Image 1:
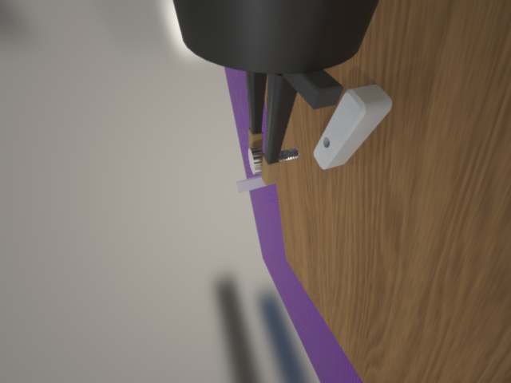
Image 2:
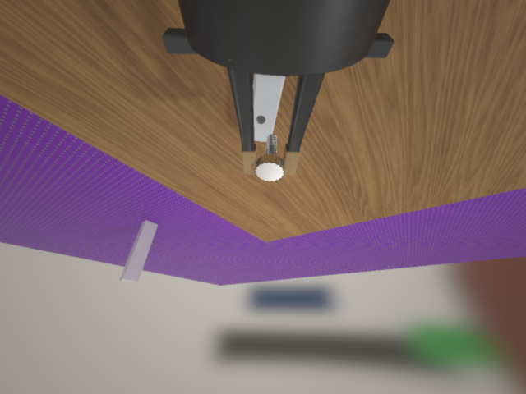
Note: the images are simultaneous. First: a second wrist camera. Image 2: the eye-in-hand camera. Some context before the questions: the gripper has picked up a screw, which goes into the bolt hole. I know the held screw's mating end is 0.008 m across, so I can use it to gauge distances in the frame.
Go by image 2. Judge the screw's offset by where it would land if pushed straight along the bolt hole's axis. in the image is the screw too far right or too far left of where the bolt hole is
too far right
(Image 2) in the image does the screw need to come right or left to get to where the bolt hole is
left
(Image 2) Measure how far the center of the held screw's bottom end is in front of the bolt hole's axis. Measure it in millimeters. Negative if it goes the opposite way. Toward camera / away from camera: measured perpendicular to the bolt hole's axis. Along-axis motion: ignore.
7.3
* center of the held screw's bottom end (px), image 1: (297, 152)
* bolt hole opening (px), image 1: (326, 142)
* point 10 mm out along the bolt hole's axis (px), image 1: (315, 145)
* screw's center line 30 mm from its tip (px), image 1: (258, 160)
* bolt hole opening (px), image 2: (260, 119)
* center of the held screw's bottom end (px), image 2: (272, 138)
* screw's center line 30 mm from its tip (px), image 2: (269, 166)
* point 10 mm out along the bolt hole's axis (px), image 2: (260, 126)
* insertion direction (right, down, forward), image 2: [0.01, -0.84, 0.55]
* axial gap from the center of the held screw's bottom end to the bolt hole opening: 33.5 mm
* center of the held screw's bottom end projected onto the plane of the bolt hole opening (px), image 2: (271, 112)
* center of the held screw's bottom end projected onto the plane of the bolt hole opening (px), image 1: (336, 143)
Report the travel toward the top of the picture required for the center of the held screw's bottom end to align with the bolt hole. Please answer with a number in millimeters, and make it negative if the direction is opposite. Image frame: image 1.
2.2
